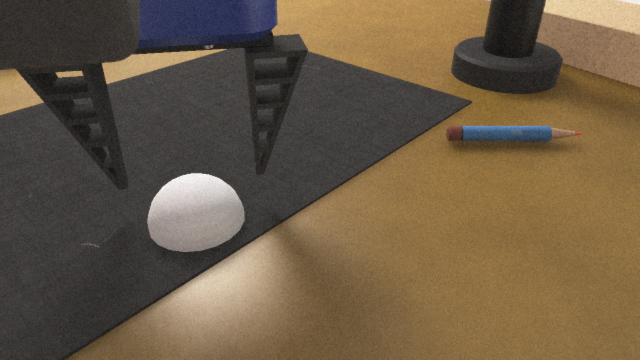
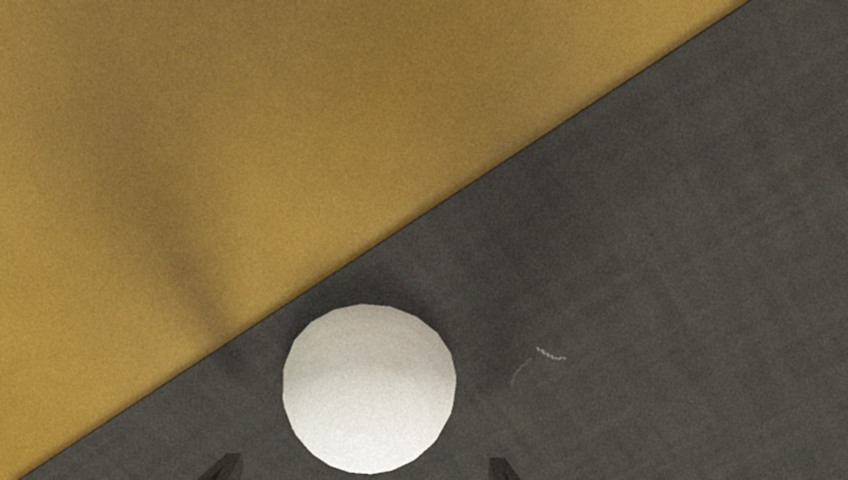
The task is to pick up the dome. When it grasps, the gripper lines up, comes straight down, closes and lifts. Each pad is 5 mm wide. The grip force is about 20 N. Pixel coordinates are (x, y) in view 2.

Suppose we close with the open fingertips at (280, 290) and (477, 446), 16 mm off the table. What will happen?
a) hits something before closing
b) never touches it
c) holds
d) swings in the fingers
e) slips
e
